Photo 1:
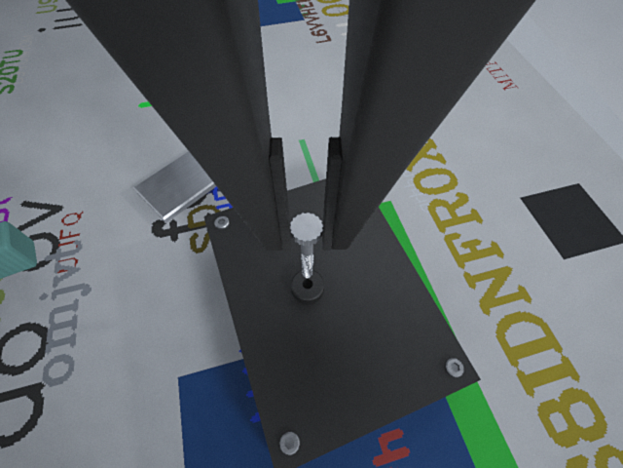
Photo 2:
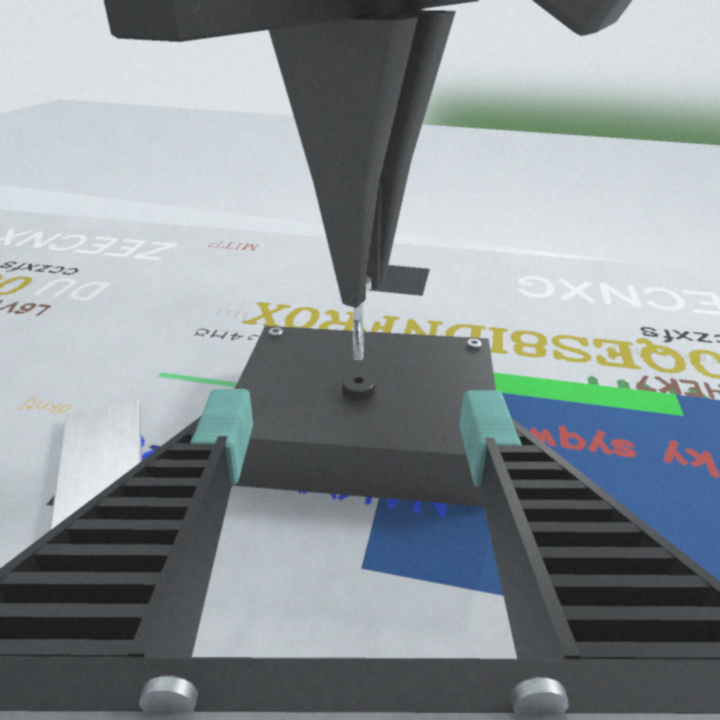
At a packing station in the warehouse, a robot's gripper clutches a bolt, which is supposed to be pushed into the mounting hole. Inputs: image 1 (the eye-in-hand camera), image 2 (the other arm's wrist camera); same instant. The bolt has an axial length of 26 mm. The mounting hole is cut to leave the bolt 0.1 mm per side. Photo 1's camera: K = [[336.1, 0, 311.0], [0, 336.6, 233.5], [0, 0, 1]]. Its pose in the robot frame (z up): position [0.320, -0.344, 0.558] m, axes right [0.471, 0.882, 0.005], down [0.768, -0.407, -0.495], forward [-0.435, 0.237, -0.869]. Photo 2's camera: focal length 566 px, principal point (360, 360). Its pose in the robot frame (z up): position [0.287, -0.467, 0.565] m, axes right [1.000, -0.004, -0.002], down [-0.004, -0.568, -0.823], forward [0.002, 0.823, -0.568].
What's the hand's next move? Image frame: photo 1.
It's lined up and straight, so slide it straight in.
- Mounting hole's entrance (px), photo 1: (307, 283)
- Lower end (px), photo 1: (307, 273)
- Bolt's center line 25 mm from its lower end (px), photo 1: (306, 228)
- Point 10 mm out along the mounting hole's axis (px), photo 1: (307, 270)
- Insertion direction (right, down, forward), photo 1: [0.00, 0.49, 0.87]
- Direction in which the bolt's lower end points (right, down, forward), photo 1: [0.00, 0.49, 0.87]
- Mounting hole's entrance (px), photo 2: (358, 380)
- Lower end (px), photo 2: (358, 357)
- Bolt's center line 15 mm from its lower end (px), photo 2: (358, 314)
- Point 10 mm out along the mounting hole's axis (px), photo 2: (358, 353)
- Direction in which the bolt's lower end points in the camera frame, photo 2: [0.00, 0.82, 0.57]
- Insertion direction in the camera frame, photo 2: [0.00, 0.82, 0.57]
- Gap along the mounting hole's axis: 8.3 mm
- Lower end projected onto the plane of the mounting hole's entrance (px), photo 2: (358, 380)
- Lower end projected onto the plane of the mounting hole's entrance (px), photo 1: (307, 283)
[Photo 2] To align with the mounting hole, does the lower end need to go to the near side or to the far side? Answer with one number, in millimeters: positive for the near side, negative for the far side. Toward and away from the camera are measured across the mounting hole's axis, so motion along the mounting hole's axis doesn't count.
0.0
